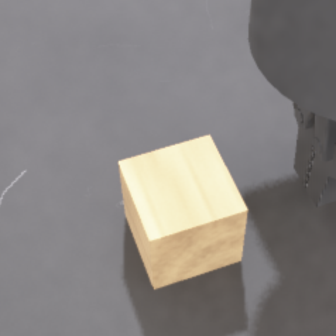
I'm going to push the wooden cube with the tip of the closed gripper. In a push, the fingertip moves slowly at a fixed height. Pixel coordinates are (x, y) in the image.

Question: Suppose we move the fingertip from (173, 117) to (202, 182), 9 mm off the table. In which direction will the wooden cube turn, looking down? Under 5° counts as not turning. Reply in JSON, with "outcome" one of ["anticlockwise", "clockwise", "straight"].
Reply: {"outcome": "clockwise"}
